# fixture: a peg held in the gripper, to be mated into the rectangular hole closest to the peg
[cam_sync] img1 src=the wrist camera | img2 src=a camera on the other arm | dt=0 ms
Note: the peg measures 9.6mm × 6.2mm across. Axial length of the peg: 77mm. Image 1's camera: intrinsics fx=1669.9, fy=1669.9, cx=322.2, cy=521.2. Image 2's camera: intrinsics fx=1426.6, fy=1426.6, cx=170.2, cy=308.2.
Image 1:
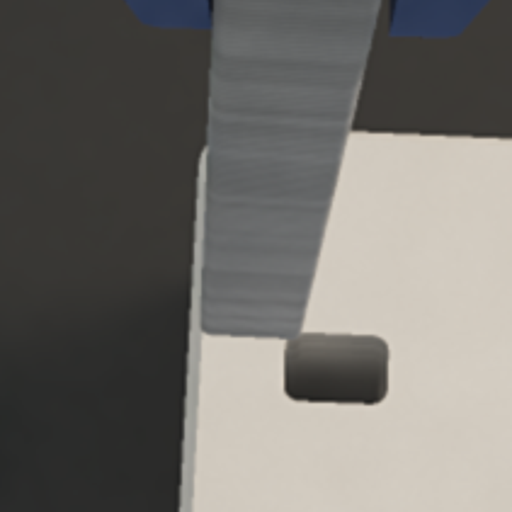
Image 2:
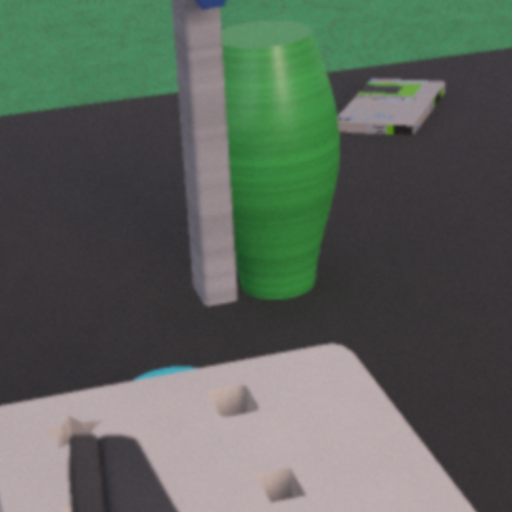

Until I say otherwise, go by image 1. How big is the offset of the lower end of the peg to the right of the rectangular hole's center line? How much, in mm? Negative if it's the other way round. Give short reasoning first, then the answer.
Leading end at (251, 305), rectangular hole at (336, 368)
Gap along the axis ≈ 18.4 mm
Pushed straight in, it lands at (254, 362)
Its miss has a component of 82.0 px to the left
Scale that way ≈ 9.57 px/mm
Offset = 82.0 / 9.57 = 8.6 mm
Answer: -8.6
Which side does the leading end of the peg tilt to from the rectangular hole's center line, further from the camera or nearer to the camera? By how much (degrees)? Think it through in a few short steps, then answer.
If it were straight, the peg would be seen about 19° from end-on
It's seen about 19° from end-on
Its tail end leans 19 - 19 = 0°
Answer: 0 deg
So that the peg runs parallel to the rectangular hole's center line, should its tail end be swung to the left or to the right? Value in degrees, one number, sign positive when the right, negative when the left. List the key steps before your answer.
Leading end at (251, 305)
50 mm back along its center line: (285, 55)
If it were straight, that would be at (241, 53)
The difference has a component of 44.6 px to the right
At about 15.54 px/mm, that's 44.6 / 15.54 = 2.9 mm
Its tail end leans asin(2.9 / 50) = 3° that way, so its leading end points to the left
Answer: -3
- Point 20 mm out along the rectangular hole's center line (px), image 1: (343, 306)
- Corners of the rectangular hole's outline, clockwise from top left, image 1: (285, 331), (389, 335), (387, 405), (282, 401)
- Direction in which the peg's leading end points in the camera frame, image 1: [-0.09, 0.20, 0.98]
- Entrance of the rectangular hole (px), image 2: (233, 400)
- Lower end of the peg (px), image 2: (215, 291)
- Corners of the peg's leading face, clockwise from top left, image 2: (191, 282), (224, 276), (238, 300), (205, 306)
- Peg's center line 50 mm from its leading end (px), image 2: (196, 27)
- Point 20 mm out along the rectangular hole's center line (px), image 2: (225, 302)
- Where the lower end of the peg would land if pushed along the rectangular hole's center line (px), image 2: (222, 379)
